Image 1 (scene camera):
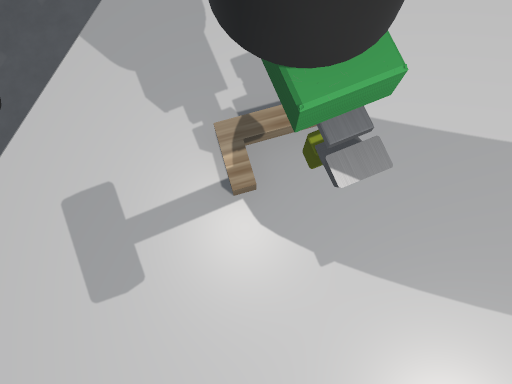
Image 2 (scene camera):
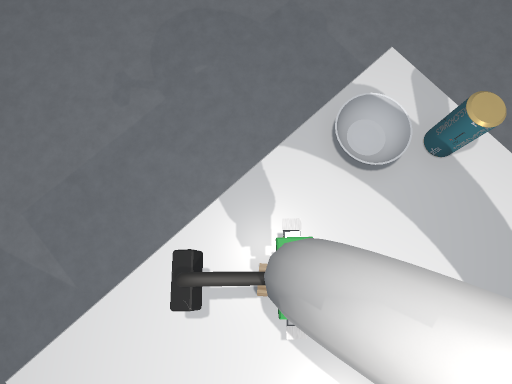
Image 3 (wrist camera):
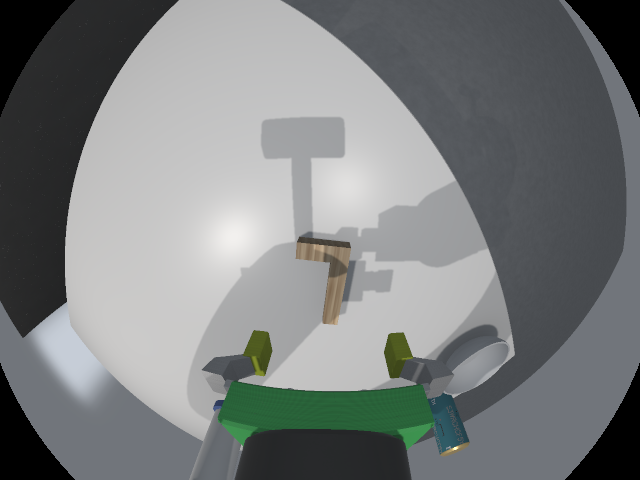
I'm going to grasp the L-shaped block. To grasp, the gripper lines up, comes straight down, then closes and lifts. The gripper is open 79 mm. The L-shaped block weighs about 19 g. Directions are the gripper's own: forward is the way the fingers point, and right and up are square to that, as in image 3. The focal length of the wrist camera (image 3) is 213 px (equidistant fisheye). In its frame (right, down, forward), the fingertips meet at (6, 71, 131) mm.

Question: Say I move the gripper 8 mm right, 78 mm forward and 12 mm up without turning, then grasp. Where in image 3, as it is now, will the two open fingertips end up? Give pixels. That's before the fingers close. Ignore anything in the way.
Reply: (296, 274) and (378, 275)

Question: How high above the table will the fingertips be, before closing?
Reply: 13 mm

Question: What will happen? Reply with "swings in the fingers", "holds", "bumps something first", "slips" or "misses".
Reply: holds

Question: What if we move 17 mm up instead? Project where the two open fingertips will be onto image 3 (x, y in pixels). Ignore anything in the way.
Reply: (267, 323) and (390, 325)

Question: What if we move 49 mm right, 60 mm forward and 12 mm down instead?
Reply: (338, 307) and (418, 304)

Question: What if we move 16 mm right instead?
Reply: (293, 343) and (407, 341)

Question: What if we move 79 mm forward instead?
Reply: (289, 285) and (369, 285)

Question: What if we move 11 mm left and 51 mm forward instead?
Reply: (272, 300) and (361, 302)

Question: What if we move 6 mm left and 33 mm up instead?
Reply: (254, 303) and (385, 305)

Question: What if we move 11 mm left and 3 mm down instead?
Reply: (257, 343) and (370, 347)

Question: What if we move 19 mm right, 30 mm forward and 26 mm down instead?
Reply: (304, 340) and (394, 338)
